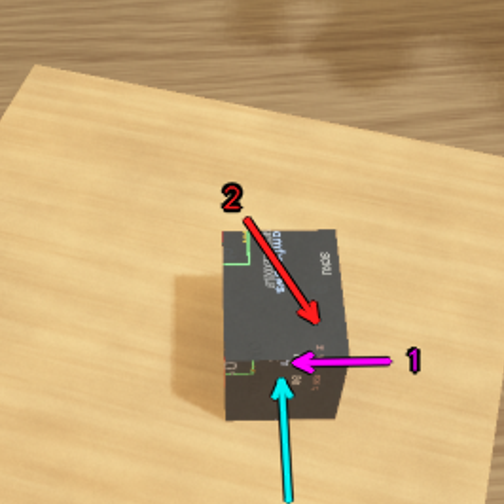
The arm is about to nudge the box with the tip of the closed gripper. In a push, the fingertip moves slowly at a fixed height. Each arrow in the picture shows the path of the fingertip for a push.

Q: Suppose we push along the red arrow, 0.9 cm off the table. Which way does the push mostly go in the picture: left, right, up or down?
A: down

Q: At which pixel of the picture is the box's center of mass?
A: (279, 326)

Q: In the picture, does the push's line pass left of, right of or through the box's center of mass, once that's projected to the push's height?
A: Right of it

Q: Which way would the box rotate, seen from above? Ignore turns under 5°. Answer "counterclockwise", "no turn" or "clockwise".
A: clockwise
